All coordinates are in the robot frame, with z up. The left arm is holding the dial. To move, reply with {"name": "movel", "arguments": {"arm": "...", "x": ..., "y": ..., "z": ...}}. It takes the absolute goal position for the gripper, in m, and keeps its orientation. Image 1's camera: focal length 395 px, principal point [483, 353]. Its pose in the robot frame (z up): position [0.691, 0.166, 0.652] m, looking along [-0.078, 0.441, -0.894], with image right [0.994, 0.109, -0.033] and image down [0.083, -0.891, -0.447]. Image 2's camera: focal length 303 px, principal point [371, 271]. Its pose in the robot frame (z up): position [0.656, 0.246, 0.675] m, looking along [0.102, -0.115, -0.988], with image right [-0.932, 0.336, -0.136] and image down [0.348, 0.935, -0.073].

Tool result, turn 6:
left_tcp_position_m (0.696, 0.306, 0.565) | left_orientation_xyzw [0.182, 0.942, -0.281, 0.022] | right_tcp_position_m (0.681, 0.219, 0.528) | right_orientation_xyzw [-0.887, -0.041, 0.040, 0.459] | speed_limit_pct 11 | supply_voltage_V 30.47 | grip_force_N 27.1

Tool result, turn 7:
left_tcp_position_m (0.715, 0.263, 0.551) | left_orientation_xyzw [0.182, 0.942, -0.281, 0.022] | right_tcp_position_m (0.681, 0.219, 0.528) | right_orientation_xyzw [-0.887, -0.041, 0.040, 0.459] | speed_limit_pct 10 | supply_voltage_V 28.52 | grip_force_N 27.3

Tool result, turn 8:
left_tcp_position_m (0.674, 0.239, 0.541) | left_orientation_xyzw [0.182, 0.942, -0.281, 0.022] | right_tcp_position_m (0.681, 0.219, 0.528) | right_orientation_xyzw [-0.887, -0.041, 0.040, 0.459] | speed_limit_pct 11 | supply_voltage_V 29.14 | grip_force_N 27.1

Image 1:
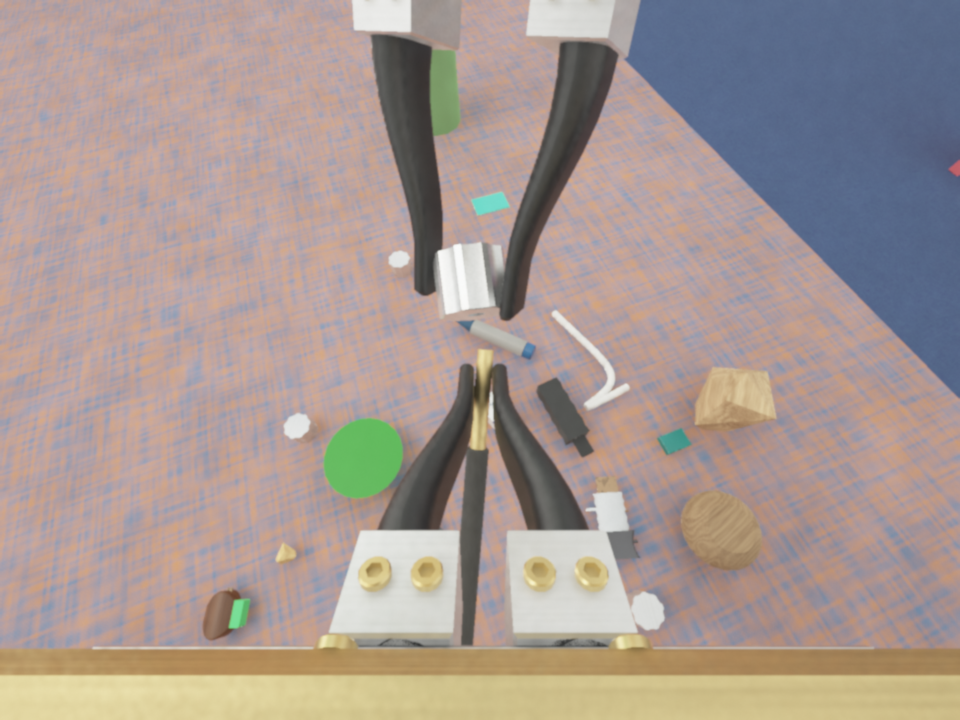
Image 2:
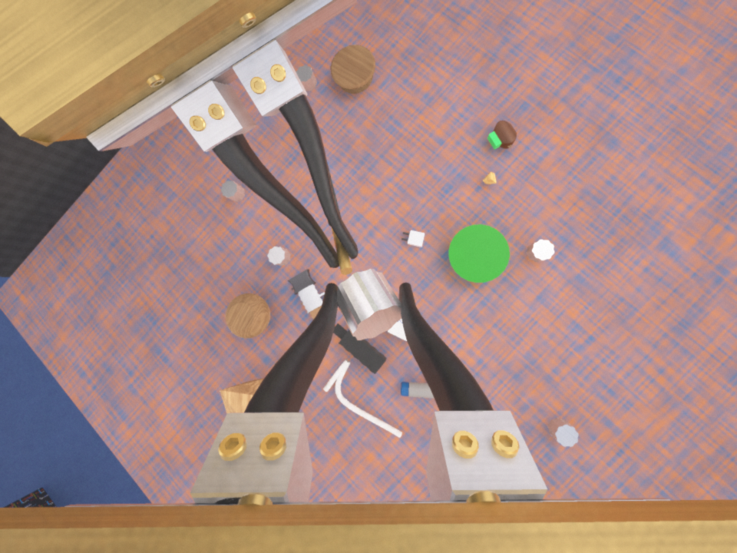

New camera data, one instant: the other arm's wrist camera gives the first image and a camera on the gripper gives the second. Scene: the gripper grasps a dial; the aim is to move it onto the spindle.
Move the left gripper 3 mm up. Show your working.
Now at (0.674, 0.239, 0.541)
Move by (0.000, 0.000, 0.003)
x: 0.674 + 0.000 = 0.674
y: 0.239 + 0.000 = 0.239
z: 0.541 + 0.003 = 0.544
So: {"name": "movel", "arguments": {"arm": "left", "x": 0.674, "y": 0.239, "z": 0.544}}

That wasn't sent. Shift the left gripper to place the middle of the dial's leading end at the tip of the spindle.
{"name": "movel", "arguments": {"arm": "left", "x": 0.678, "y": 0.230, "z": 0.535}}
